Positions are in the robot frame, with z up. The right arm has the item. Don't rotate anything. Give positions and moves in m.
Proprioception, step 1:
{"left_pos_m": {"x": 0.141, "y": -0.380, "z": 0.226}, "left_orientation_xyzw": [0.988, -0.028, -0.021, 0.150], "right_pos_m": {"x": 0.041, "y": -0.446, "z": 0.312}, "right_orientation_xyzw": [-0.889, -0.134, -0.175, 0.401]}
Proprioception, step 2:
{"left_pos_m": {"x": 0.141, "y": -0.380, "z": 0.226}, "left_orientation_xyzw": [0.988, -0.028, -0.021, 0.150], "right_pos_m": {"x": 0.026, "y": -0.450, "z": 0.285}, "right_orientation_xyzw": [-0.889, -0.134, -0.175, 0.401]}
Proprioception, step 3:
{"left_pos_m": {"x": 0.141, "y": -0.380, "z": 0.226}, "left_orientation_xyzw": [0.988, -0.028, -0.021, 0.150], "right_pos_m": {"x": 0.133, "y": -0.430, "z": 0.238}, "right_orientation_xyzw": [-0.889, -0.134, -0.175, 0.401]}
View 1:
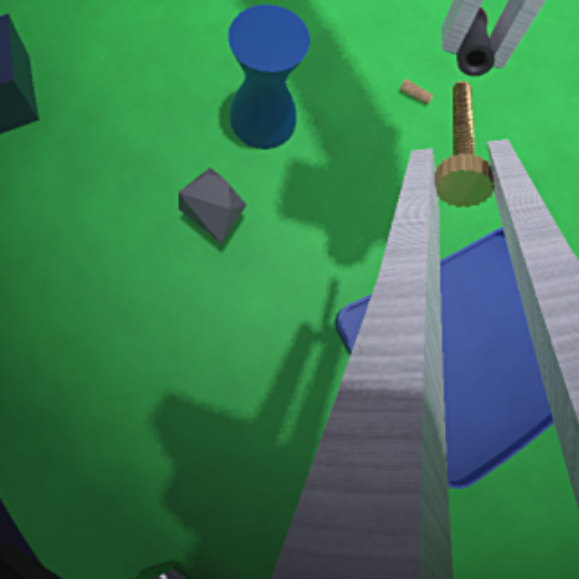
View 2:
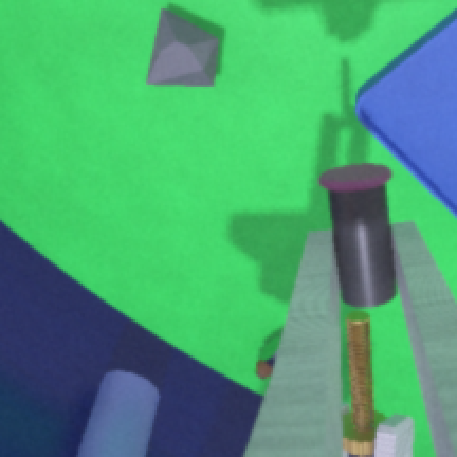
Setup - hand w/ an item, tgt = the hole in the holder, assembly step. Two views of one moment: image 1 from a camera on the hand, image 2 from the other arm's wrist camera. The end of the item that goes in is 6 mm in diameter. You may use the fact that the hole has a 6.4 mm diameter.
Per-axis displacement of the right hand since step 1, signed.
{"x": 0.092, "y": 0.016, "z": -0.074}
